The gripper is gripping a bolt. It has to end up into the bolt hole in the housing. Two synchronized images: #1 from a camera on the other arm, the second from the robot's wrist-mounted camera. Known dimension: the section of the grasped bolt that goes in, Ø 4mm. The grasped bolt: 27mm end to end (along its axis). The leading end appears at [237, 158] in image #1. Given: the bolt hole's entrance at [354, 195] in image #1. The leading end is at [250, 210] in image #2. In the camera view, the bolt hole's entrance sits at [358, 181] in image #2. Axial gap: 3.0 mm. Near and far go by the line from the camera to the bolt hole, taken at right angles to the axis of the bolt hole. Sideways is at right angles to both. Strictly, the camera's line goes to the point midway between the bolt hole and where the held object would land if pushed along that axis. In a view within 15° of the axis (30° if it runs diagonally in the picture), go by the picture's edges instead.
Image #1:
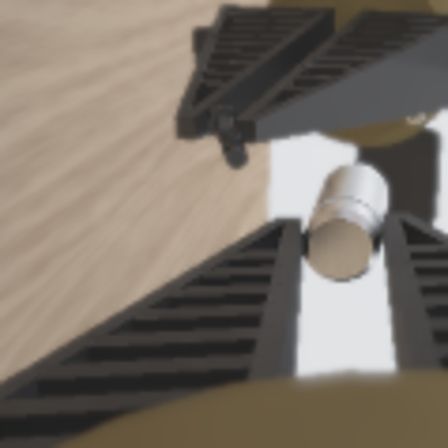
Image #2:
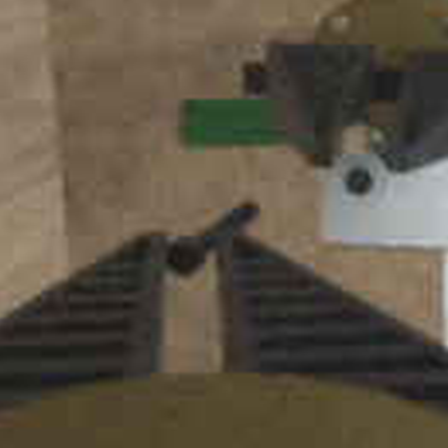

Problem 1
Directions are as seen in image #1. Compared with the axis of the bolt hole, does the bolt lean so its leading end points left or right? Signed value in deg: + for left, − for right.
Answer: -15
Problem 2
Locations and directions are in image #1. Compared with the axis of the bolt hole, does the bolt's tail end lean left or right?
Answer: Left
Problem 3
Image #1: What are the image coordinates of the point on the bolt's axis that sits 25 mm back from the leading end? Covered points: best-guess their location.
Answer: [223, 122]
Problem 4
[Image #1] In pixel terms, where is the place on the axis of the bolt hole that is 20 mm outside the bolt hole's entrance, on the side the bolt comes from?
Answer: [363, 161]
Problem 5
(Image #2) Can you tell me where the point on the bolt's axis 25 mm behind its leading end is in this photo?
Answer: [185, 256]
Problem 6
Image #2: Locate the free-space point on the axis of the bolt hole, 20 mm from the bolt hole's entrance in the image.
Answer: [357, 216]
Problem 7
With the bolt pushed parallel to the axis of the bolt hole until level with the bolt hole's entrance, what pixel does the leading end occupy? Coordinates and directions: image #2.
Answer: [253, 205]
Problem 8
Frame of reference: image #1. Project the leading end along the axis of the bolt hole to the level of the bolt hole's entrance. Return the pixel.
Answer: [233, 163]
